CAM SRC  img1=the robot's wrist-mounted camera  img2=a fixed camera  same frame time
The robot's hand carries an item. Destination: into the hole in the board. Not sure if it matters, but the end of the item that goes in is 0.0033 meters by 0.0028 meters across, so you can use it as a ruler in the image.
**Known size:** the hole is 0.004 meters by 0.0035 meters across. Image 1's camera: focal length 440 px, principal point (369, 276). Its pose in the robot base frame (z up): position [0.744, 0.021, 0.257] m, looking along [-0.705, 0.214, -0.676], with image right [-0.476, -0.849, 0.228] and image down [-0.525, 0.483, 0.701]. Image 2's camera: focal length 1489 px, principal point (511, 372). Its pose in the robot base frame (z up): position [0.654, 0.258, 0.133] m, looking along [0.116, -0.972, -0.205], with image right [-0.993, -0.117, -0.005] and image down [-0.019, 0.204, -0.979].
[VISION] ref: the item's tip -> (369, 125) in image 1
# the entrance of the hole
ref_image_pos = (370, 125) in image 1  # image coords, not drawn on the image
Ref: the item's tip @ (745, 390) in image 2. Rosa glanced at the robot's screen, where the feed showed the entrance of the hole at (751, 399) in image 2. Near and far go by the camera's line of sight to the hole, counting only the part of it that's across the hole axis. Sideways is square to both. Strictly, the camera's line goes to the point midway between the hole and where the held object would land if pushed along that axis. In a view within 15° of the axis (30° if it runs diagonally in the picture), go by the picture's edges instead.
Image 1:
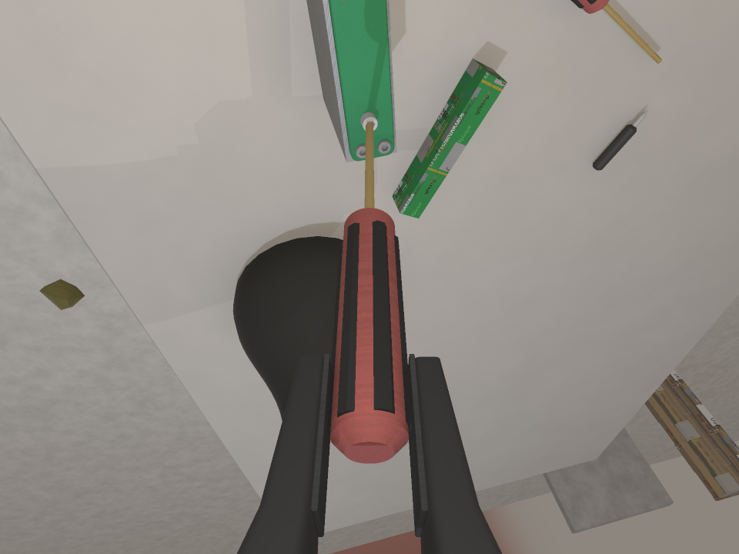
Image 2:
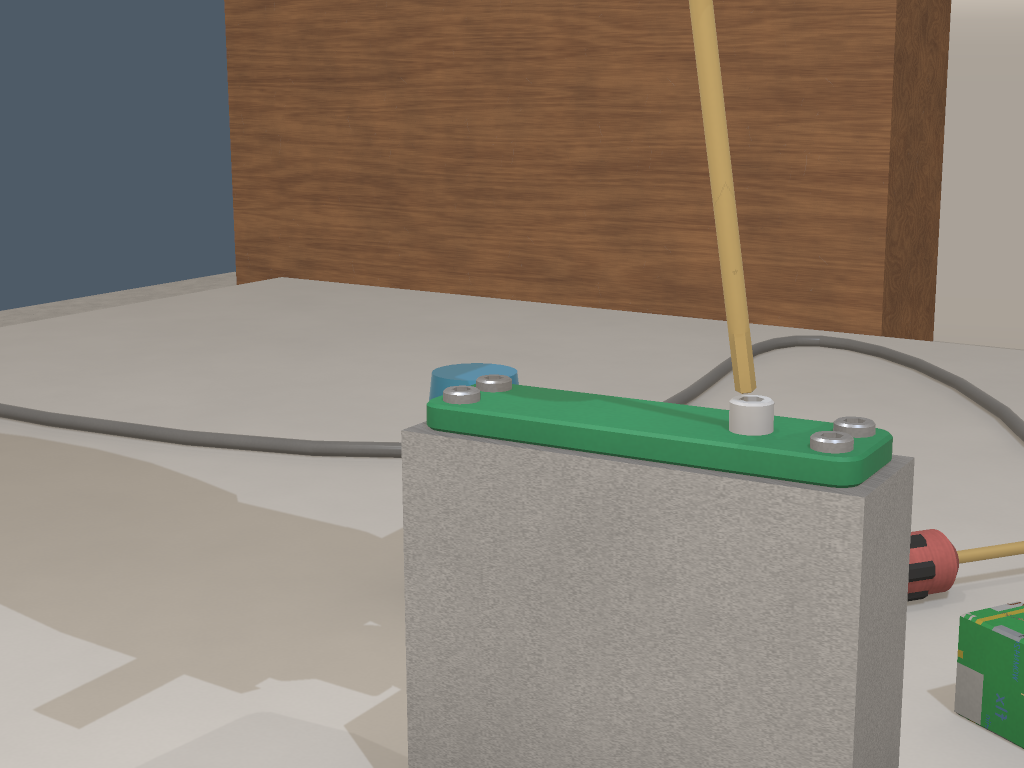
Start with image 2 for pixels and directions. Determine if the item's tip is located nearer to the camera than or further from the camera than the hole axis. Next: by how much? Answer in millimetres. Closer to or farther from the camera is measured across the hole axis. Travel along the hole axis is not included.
0.5 mm nearer
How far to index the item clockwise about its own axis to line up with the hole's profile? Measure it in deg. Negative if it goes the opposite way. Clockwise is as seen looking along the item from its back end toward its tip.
-6
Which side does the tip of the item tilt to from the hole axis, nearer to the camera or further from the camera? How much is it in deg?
11 degrees further
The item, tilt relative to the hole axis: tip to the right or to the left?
right
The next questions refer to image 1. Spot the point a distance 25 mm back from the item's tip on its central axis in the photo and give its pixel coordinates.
(369, 154)
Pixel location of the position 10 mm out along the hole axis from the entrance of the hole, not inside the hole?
(376, 136)
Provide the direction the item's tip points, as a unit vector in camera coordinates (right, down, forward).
[0.00, -0.70, 0.72]
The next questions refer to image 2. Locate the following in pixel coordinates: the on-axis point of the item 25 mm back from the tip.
(728, 236)
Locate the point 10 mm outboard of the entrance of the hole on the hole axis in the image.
(753, 335)
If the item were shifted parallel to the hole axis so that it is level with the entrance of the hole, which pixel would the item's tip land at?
(745, 399)
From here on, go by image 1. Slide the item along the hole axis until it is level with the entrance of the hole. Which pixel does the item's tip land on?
(368, 123)
